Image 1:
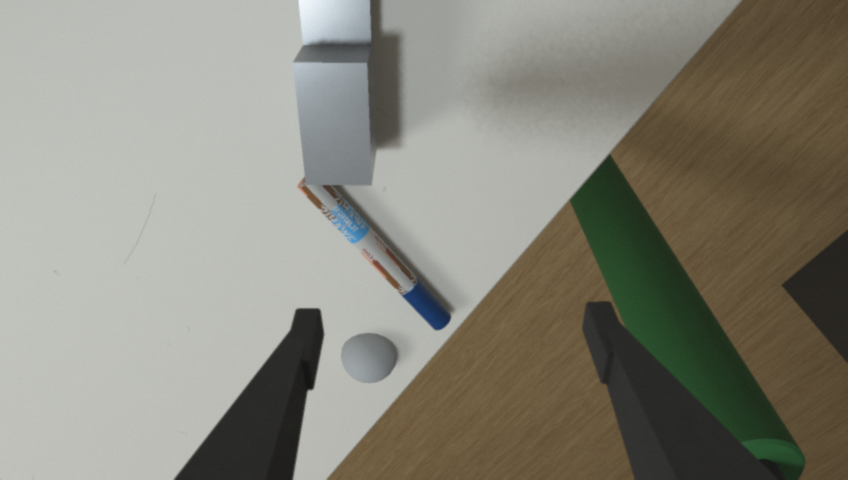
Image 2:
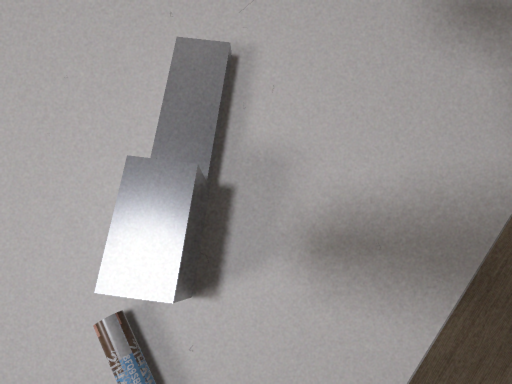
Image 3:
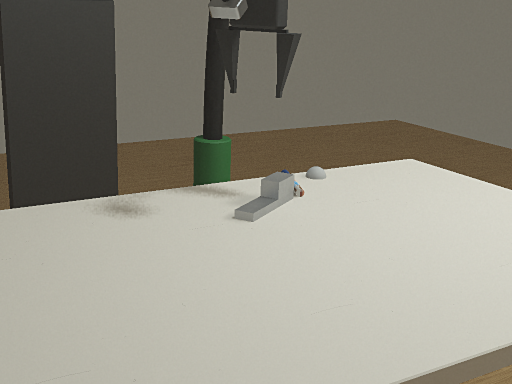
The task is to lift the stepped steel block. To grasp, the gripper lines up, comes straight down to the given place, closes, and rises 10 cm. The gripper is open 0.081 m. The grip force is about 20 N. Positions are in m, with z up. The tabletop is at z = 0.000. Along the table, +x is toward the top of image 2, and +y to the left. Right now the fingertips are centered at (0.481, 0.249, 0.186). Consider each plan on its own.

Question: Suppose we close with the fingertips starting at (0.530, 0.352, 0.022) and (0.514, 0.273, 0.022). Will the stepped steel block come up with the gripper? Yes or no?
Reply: Yes

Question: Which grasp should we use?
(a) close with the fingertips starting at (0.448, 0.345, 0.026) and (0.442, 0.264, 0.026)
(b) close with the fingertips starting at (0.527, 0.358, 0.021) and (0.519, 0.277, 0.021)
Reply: (b)

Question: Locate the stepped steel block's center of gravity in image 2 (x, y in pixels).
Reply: (173, 187)
